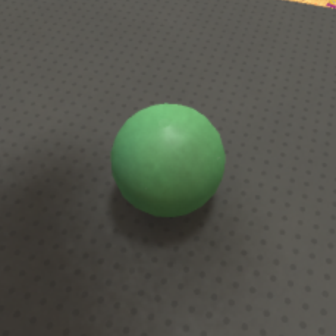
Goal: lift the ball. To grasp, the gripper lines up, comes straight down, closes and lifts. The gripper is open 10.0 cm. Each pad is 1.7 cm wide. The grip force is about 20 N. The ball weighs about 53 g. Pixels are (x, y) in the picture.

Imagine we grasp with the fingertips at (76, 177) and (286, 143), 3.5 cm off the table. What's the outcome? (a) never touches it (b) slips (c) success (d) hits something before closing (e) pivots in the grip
c
